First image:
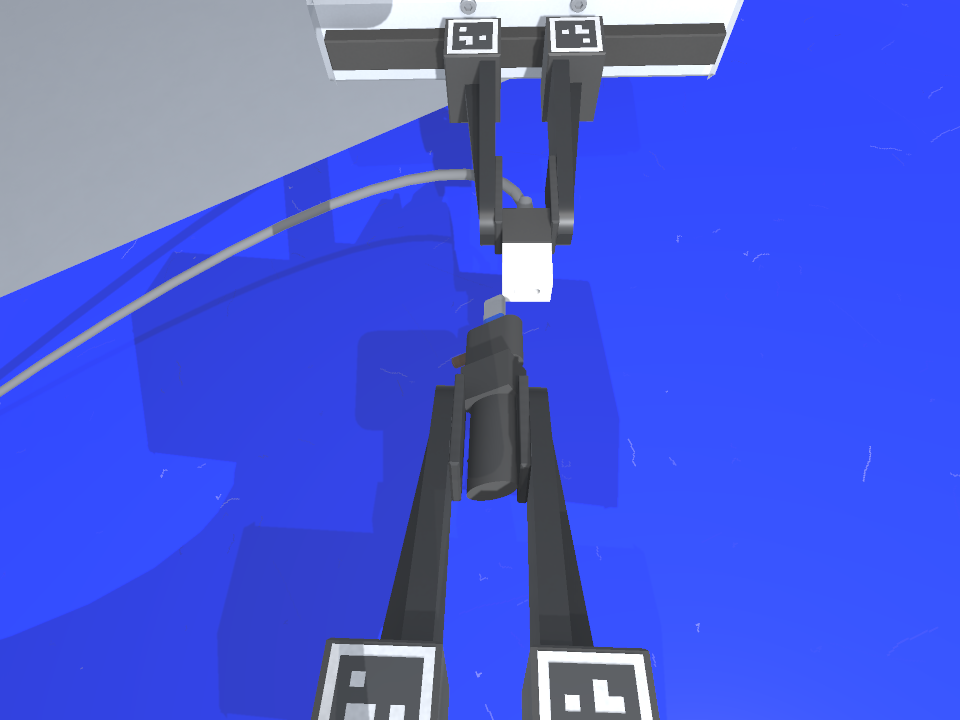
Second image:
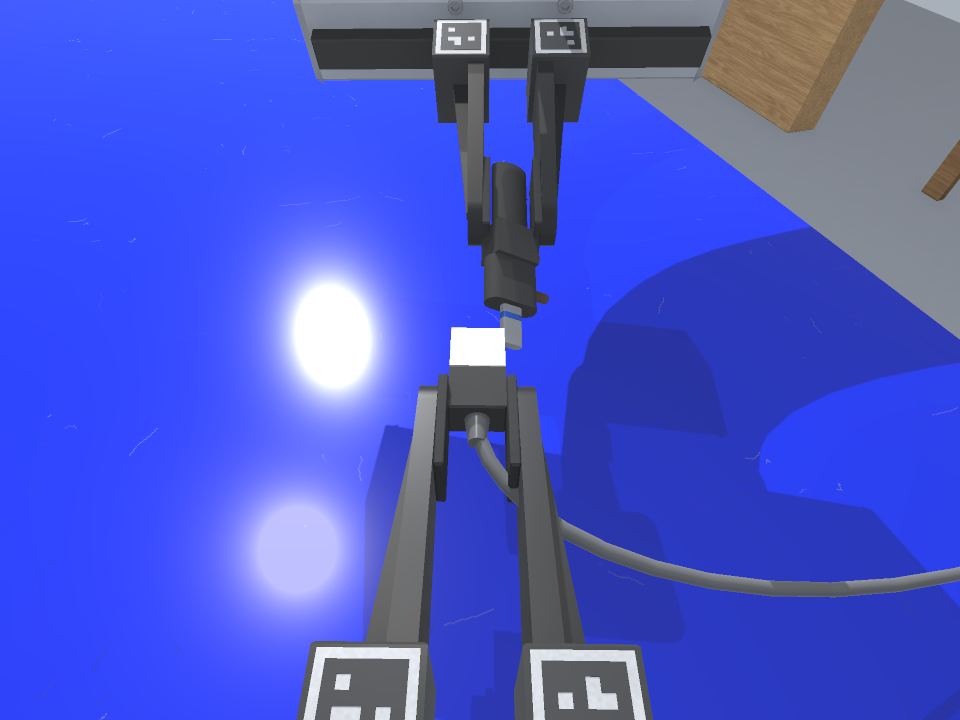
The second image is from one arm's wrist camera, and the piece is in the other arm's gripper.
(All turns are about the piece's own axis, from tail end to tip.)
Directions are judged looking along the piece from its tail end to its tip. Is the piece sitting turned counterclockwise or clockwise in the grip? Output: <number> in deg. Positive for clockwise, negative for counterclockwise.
-31
